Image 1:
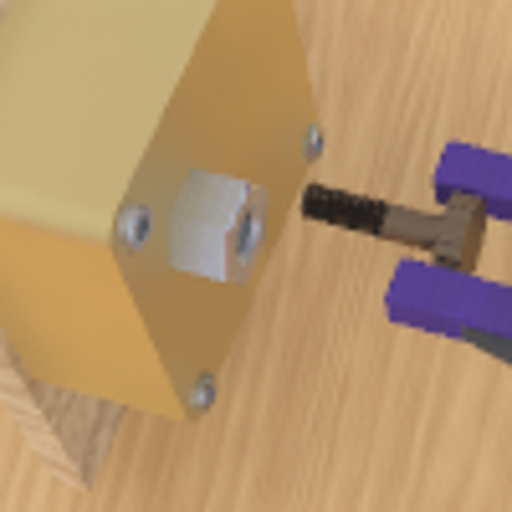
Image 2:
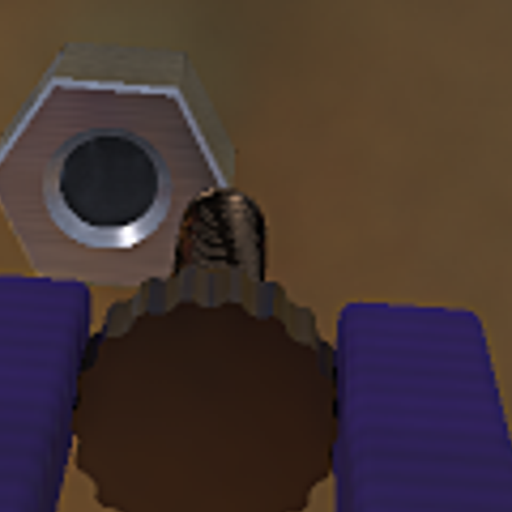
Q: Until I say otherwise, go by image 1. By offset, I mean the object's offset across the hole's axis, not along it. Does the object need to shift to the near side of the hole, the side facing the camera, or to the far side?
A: near
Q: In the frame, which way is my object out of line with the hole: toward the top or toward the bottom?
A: top
